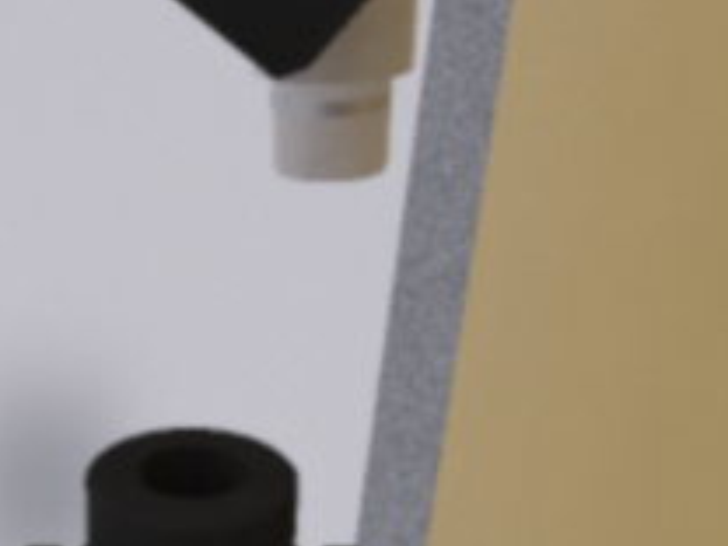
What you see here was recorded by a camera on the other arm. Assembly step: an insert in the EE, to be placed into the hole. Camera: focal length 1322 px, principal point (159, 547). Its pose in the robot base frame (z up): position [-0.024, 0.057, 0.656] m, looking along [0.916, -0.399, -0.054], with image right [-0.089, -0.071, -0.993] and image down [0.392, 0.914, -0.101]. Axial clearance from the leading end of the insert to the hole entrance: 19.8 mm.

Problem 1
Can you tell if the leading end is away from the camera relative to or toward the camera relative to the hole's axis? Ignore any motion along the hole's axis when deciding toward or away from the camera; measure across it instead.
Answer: away
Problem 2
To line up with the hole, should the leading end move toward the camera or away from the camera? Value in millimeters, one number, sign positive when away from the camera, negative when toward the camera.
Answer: -5.2
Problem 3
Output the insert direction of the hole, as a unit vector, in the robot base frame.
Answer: [0.81, 0.58, -0.11]
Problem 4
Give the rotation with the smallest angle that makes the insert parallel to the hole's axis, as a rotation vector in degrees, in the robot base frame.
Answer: [1, -2, -1]
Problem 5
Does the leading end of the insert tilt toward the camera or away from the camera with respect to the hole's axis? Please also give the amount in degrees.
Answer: 1° toward
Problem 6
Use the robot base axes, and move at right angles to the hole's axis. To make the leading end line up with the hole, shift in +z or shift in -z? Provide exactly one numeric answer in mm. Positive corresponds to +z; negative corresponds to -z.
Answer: 8.6
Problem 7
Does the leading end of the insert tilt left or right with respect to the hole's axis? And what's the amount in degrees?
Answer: 2° right
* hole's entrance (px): (192, 471)
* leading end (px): (329, 167)
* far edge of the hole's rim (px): (195, 446)
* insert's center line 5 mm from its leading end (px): (331, 87)
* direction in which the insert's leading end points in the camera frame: [0.04, 0.86, 0.51]
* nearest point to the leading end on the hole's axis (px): (197, 187)
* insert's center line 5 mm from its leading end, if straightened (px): (334, 87)
